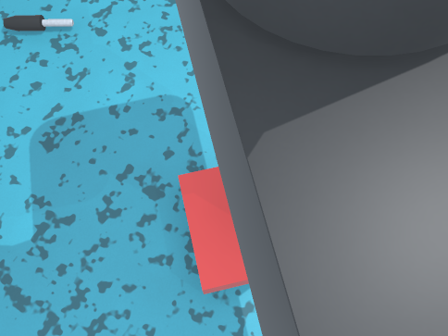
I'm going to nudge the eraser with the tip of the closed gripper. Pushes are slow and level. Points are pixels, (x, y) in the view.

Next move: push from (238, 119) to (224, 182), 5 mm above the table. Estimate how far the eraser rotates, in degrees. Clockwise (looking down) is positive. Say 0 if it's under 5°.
0
